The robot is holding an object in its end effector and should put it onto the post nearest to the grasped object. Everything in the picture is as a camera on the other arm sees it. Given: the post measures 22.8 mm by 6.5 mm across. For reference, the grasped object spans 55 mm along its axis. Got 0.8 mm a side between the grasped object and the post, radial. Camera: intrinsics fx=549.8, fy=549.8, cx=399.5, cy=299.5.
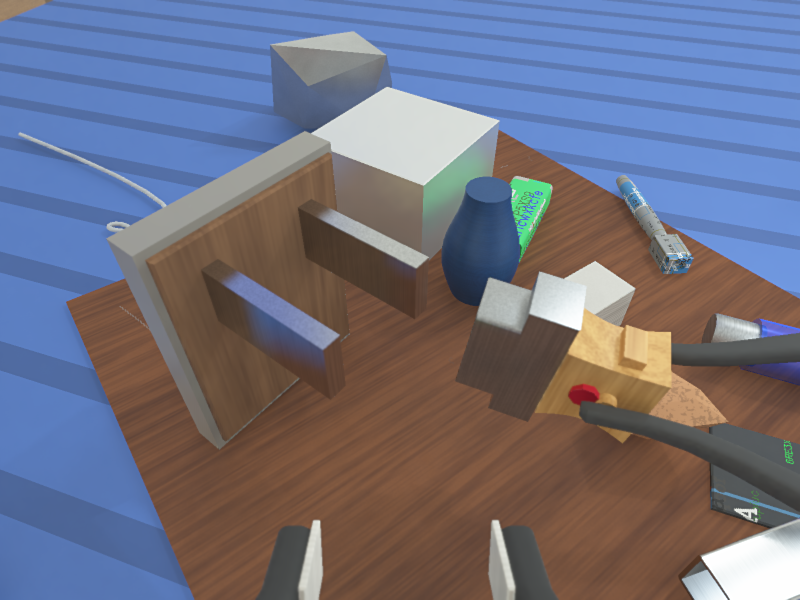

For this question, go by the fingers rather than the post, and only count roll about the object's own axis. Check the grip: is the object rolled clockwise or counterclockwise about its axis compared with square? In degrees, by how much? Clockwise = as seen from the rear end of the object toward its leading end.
0°
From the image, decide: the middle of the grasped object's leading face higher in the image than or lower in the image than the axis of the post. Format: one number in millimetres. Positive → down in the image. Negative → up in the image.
4.3
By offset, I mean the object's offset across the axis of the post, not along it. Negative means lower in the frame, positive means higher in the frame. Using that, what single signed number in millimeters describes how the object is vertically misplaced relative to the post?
-4.3 mm
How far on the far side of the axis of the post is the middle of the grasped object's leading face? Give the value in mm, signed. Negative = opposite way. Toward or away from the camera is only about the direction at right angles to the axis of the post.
6.9
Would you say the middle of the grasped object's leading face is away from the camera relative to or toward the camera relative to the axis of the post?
away
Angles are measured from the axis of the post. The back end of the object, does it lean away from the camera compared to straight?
Yes
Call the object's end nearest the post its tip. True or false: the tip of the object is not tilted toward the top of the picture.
True
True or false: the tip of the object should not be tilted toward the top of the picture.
False
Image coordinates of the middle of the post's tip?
x=421, y=289
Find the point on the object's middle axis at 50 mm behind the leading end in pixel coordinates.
x=628, y=383
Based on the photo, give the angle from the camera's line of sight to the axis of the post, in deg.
66°
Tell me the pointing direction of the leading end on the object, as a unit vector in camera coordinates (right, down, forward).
[-0.94, -0.31, 0.14]
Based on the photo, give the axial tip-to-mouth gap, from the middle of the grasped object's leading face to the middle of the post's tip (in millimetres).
19.0 mm
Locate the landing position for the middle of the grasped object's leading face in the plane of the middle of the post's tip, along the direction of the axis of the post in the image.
x=423, y=305
